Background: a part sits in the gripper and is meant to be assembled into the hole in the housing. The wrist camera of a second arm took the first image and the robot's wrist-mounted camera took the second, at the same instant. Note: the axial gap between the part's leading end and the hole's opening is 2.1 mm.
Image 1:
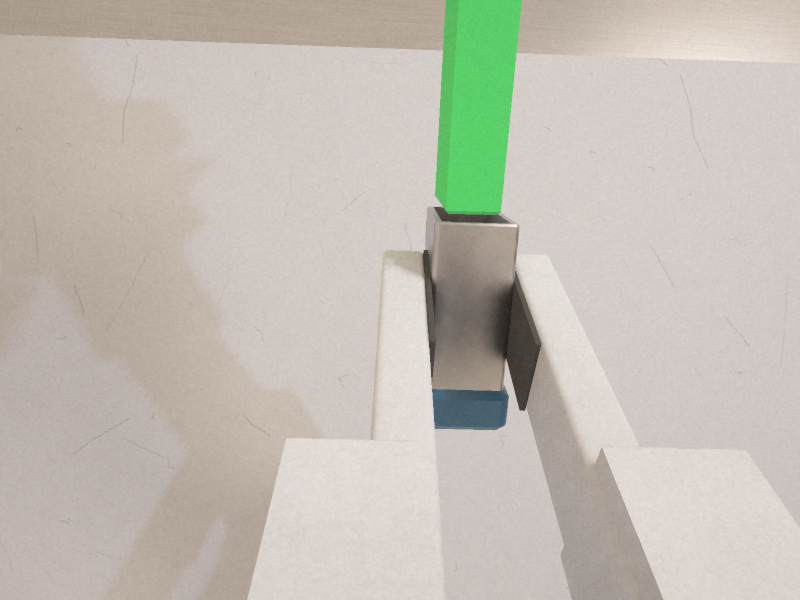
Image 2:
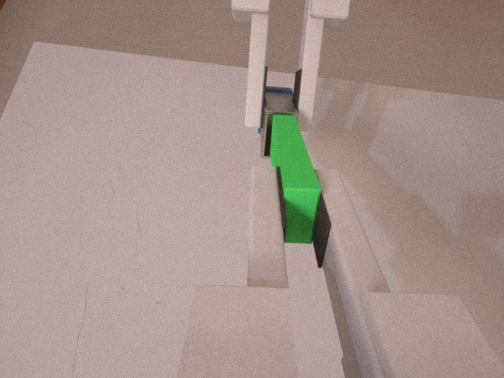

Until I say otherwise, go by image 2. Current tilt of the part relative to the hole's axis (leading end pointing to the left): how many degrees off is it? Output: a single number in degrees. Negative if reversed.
1

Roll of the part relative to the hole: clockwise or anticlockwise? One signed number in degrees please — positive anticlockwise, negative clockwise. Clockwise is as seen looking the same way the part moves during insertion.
2

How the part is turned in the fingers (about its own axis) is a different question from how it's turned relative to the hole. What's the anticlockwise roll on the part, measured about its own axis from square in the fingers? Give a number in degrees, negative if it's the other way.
0

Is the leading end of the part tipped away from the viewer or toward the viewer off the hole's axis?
away

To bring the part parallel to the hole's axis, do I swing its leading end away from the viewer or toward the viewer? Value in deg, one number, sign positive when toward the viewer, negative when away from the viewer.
2

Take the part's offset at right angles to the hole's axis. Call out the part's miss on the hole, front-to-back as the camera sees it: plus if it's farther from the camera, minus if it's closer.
-1.8 mm

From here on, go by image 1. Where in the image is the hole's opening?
[468, 214]

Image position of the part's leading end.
[464, 206]

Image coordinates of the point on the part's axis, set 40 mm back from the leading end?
[479, 11]

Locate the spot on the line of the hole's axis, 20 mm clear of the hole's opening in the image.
[475, 125]

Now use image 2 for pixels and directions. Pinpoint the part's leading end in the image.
[281, 134]

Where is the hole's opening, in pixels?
[278, 136]

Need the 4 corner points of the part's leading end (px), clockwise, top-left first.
[274, 115], [292, 116], [289, 152], [271, 151]

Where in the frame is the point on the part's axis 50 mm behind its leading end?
[290, 174]

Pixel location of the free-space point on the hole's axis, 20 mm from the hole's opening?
[281, 151]

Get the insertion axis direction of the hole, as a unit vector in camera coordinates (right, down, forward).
[0.01, -0.53, 0.85]

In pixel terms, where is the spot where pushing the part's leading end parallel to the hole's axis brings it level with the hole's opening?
[281, 133]

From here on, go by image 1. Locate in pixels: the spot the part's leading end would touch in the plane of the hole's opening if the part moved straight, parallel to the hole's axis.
[464, 215]
